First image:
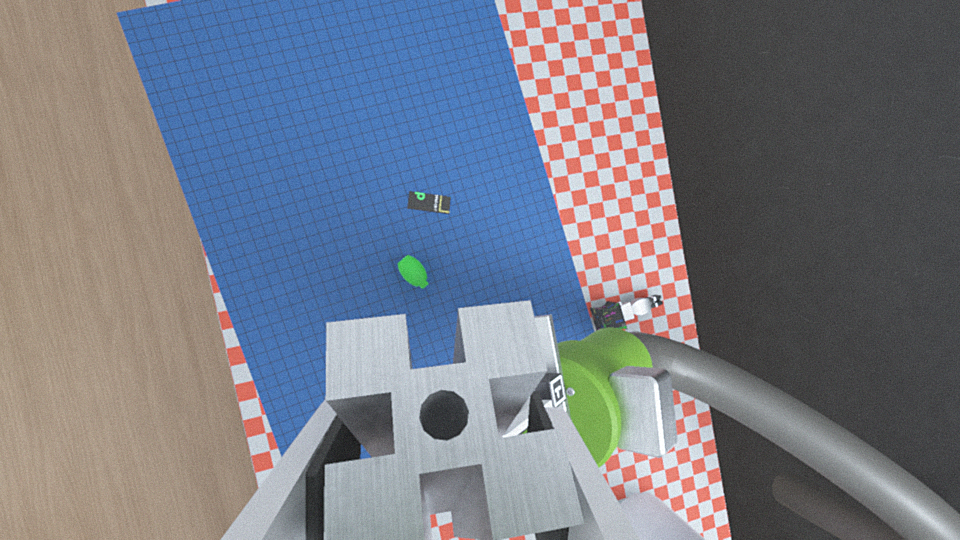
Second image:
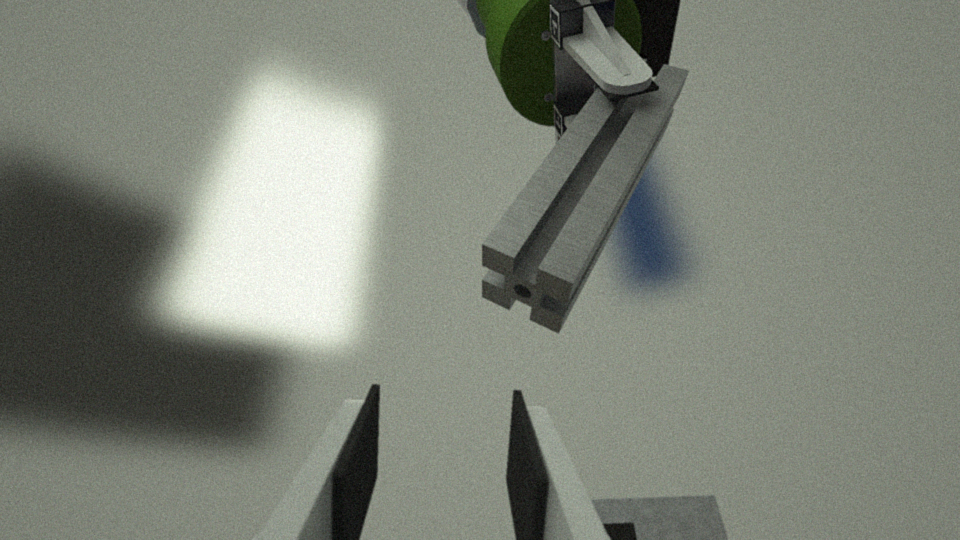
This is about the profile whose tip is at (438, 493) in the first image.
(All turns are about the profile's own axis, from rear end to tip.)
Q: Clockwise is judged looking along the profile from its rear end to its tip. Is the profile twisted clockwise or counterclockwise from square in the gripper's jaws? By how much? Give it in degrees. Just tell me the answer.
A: Counterclockwise, 10 degrees
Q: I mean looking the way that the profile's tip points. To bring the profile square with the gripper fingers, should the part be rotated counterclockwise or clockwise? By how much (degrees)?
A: Clockwise, 10 degrees
